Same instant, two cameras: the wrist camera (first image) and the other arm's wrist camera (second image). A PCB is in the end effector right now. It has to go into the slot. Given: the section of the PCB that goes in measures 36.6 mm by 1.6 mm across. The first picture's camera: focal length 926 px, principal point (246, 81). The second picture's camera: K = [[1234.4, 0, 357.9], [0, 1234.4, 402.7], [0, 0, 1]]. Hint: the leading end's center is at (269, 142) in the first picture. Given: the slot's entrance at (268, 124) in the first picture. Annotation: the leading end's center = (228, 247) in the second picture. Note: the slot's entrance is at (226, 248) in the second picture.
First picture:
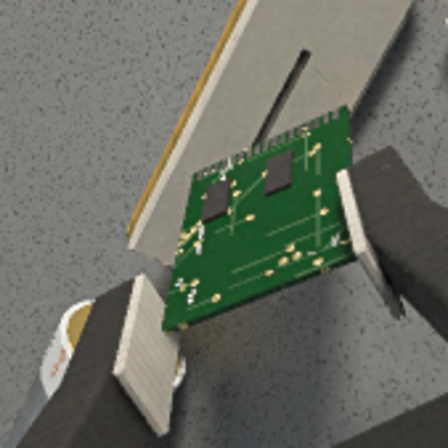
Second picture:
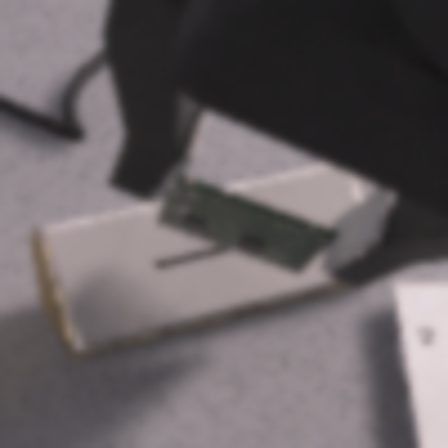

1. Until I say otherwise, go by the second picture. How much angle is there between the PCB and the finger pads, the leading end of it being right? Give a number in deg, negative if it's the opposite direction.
9

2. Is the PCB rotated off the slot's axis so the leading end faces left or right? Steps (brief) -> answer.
Leading end at (228, 247)
30 mm back along its center line: (244, 222)
If it were straight, that would be at (262, 215)
The difference has a component of 16.7 px left
At about 4.42 px/mm, that's 16.7 / 4.42 = 3.8 mm
Its back end leans asin(3.8 / 30) = 7° that way, so its leading end points right
Answer: right

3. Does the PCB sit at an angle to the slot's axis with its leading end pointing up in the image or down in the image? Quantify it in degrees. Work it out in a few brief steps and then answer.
Leading end at (228, 247)
30 mm back along its center line: (244, 222)
If it were straight, that would be at (262, 215)
The difference has a component of 8.2 px down in the image
At about 4.42 px/mm, that's 8.2 / 4.42 = 1.9 mm
Its back end leans asin(1.9 / 30) = 4° that way, so its leading end points up in the image
Answer: up, 4°

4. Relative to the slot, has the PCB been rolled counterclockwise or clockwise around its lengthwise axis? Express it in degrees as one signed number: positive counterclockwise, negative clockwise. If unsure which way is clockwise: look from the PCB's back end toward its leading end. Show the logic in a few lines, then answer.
Across its leading end, its midline runs from (156, 221) to (299, 272)
Matched to the slot, that would run from (156, 266) to (299, 228)
So it's rolled about 35° clockwise
Answer: -35
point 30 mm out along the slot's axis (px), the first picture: (267, 189)
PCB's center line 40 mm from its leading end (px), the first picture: (258, 266)
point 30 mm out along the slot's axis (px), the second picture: (258, 216)
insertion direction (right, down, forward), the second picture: [-0.34, 0.12, 0.93]
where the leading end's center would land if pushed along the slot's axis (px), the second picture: (223, 252)
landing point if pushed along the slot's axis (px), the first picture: (269, 130)

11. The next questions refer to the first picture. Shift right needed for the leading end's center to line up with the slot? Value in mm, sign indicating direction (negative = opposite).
-0.3

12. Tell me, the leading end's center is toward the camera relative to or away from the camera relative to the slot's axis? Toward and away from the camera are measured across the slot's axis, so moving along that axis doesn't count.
away
